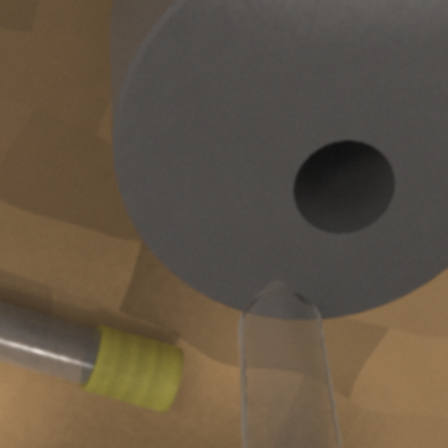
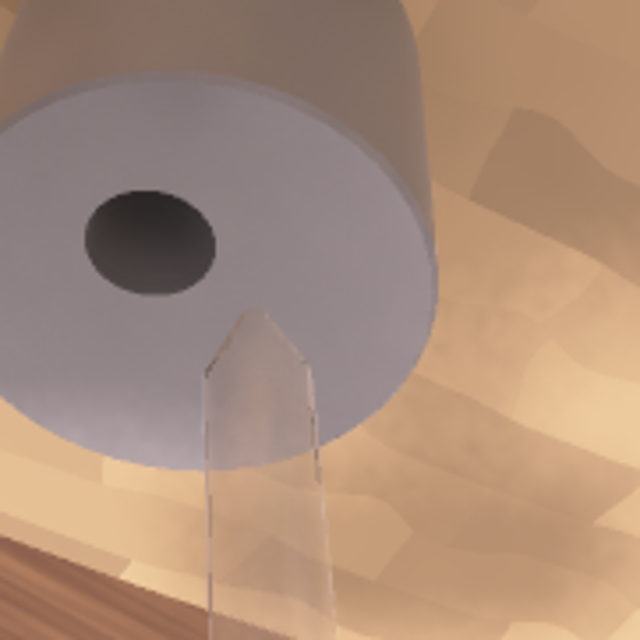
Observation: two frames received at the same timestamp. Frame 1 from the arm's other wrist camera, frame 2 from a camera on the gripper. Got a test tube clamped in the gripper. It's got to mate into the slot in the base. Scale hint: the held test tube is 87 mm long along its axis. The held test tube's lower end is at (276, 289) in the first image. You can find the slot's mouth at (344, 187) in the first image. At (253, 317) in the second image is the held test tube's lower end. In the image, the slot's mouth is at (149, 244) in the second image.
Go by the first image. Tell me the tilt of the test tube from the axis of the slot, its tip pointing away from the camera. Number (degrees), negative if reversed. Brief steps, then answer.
Tip at (276, 289)
20 mm back along its center line: (287, 398)
If it were straight, that would be at (307, 403)
The difference has a component of 10.2 px nearer to the camera
At about 8.98 px/mm, that's 10.2 / 8.98 = 1.1 mm
Its rear end leans asin(1.1 / 20) = 3° that way, so its tip points further from the camera
Final answer: 3
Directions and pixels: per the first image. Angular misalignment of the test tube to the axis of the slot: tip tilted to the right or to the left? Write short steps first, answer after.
Tip at (276, 289)
20 mm back along its center line: (287, 398)
If it were straight, that would be at (307, 403)
The difference has a component of 17.8 px to the left
At about 10.7 px/mm, that's 17.8 / 10.7 = 1.7 mm
Its rear end leans asin(1.7 / 20) = 5° that way, so its tip points to the right
Final answer: right
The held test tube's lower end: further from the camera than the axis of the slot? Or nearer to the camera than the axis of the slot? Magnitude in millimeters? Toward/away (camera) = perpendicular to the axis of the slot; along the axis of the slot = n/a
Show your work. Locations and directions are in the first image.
The first image: tip at (276, 289), slot at (344, 187)
The second image: tip at (253, 317), slot at (149, 244)
Let g be the gap along the axis, d the offset away from the first image's camera, and s the offset to the right in the first image
s ≈ -11.4 mm
In the first image it looks 7.1 mm out along the axis: 0.48 g + 0.87 d + 0.07 s = 7.1
In the second image it looks 4.4 mm out along the axis: 0.61 g - 0.7 d + 0.37 s = 4.4
Solving: g = 15.0 mm, d = 0.8 mm
Final answer: further, 0.8 mm
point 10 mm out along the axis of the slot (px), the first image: (362, 227)
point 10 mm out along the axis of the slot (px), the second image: (137, 311)
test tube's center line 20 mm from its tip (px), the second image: (264, 495)
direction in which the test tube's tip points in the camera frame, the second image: [0.00, -0.55, 0.83]
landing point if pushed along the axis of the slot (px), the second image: (262, 213)
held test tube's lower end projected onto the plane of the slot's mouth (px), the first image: (258, 224)
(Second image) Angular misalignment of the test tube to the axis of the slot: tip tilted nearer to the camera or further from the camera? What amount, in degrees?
nearer, 1°
